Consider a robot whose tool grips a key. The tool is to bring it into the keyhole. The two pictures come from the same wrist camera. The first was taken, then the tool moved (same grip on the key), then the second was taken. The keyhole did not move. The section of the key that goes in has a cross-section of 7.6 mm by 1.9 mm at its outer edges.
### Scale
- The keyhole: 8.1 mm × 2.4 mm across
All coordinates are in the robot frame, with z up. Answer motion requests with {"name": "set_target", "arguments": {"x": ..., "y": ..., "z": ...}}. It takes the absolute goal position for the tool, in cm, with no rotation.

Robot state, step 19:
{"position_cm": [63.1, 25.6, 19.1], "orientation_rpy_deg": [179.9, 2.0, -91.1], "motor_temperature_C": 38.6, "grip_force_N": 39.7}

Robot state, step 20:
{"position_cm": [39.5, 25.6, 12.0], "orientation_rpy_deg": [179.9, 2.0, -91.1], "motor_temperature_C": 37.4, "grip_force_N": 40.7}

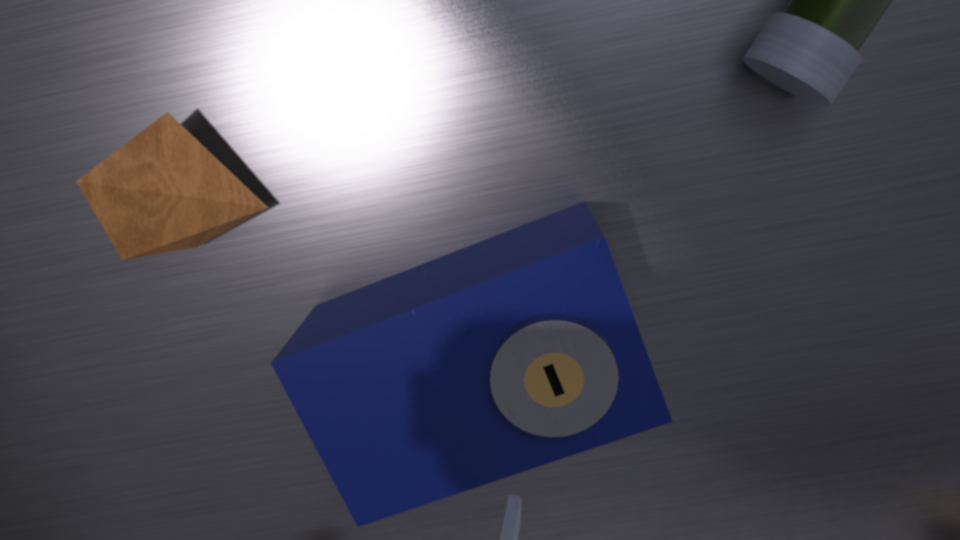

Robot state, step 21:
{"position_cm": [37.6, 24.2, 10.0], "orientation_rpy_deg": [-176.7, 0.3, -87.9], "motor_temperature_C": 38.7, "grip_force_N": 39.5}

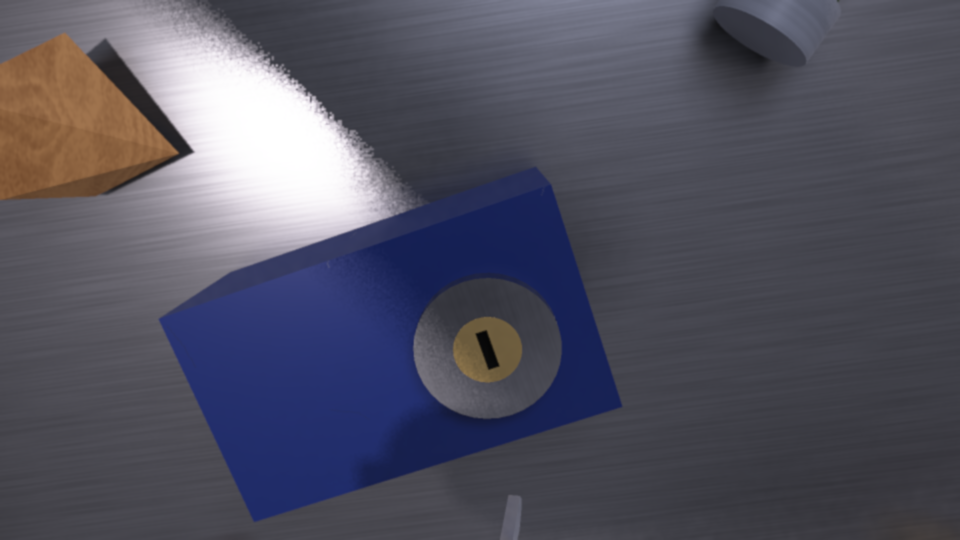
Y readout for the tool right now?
24.2 cm
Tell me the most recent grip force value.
39.5 N
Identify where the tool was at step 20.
[39.5, 25.6, 12.0]
